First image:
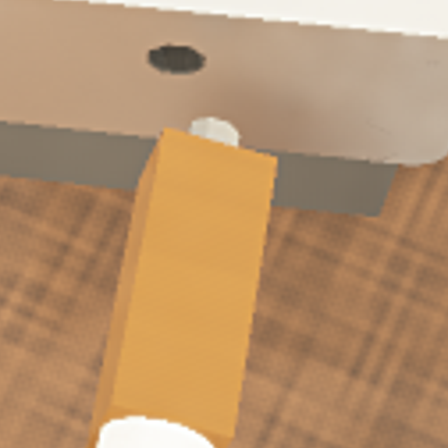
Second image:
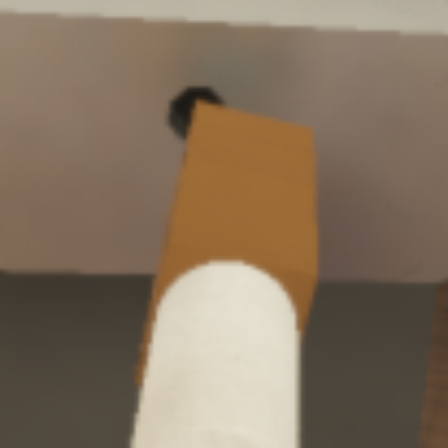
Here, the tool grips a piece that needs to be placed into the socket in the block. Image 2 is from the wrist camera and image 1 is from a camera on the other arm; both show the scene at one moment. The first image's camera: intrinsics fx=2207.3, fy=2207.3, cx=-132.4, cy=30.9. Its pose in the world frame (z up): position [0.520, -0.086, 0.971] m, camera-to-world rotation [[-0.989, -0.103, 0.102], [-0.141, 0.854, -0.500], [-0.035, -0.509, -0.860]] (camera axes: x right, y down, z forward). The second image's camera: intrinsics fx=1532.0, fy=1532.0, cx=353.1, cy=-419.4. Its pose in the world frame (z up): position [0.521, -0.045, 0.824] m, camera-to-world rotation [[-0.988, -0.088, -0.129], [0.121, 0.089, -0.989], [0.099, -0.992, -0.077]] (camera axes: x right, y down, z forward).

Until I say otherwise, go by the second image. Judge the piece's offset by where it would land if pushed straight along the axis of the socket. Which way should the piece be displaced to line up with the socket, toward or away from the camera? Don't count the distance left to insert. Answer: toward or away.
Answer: toward
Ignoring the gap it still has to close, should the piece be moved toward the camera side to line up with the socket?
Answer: Yes
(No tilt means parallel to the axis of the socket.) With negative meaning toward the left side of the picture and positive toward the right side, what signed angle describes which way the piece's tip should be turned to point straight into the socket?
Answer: -5°
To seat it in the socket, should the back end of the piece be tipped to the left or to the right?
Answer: right
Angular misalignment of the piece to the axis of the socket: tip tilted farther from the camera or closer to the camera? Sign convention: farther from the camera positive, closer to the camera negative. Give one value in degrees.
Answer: 5
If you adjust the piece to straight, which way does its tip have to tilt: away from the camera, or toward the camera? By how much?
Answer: Toward the camera, 5 degrees
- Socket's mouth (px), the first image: [175, 60]
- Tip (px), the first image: [213, 131]
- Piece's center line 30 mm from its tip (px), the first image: [171, 365]
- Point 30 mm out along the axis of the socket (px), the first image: [156, 297]
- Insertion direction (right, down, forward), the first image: [0.14, -0.85, 0.50]
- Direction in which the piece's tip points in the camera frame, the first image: [0.23, -0.80, 0.55]
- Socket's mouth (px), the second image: [196, 114]
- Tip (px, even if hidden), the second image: [242, 152]
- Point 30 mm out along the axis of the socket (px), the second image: [203, 250]
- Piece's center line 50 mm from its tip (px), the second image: [219, 397]
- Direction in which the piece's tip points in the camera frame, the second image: [-0.04, -0.01, 1.00]
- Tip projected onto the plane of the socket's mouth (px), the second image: [238, 118]
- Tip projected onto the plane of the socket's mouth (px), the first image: [218, 65]
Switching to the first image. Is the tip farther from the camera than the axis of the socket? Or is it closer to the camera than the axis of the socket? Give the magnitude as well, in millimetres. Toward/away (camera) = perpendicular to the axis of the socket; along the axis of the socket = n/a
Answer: Farther, 0.5 mm
